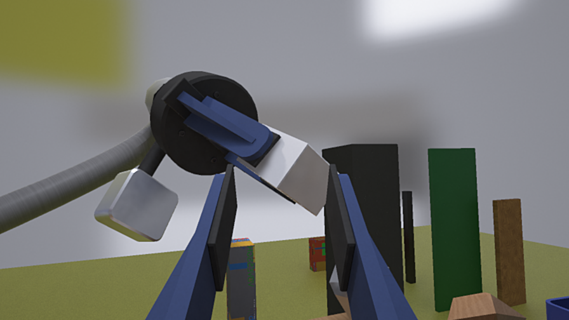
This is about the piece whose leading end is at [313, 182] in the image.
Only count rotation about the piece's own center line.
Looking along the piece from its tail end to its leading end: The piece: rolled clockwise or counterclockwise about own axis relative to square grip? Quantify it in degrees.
5° clockwise
